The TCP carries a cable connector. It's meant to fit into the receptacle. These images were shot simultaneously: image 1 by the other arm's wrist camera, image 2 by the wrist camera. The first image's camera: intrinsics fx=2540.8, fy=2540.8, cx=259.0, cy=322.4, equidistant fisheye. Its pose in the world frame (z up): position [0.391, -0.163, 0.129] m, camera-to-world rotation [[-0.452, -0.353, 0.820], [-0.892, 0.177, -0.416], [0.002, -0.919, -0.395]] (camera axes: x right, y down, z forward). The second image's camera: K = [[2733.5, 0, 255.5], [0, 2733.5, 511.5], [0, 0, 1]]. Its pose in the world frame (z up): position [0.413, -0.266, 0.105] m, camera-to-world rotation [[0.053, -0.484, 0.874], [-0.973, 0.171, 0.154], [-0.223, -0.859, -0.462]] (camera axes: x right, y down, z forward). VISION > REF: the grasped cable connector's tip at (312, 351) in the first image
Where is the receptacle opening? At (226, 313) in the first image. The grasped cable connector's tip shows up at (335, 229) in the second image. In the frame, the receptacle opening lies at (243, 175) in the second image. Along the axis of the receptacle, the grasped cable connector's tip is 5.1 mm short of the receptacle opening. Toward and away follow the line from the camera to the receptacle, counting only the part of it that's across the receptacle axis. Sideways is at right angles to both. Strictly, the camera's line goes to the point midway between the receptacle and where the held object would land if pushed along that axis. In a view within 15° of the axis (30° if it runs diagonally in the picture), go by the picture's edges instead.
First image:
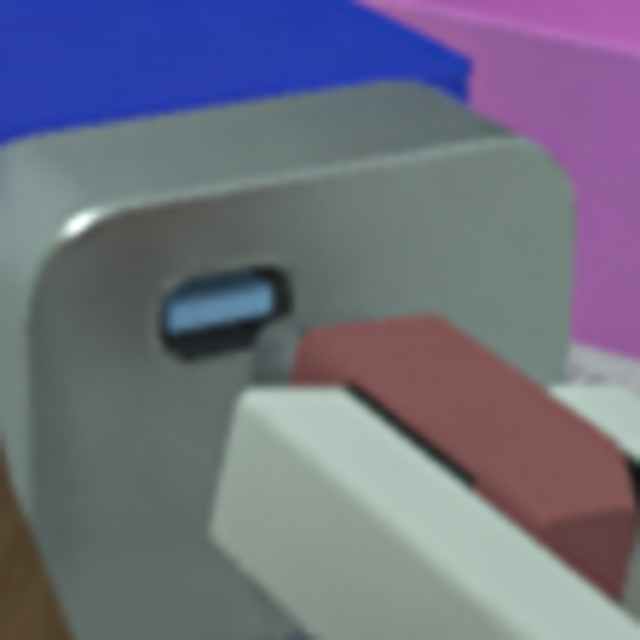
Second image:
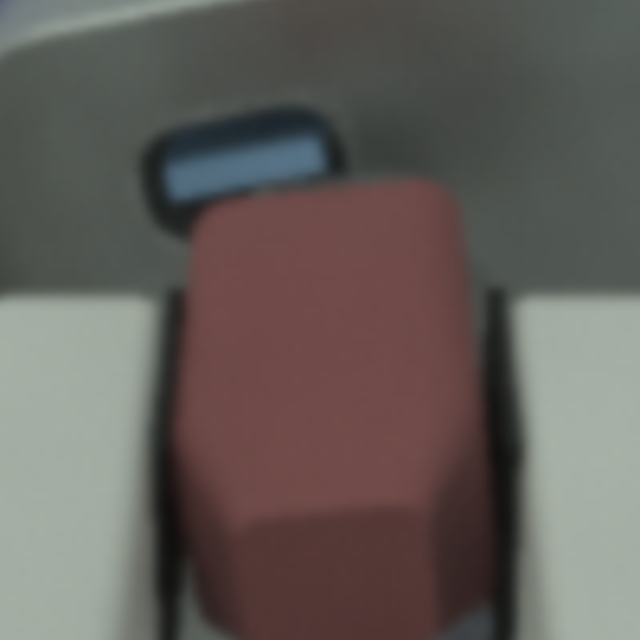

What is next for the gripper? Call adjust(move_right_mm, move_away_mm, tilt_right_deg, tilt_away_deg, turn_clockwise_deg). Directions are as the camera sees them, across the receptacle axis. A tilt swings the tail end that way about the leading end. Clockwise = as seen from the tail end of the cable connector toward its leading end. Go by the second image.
adjust(-5.5, -0.5, -2, -1, -5)

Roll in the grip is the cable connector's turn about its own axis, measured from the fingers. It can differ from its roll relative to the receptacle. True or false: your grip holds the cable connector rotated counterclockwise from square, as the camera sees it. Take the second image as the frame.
True

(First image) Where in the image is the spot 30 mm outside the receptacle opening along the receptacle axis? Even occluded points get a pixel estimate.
(415, 463)

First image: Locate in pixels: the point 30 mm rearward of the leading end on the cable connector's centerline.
(521, 514)

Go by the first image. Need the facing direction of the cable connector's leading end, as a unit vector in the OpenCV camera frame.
[-0.47, -0.37, 0.80]

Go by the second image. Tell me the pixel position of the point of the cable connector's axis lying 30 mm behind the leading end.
(336, 499)

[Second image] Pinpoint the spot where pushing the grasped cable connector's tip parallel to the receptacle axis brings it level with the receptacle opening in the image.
(338, 194)

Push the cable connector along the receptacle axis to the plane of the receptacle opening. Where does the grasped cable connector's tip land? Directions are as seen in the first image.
(282, 328)
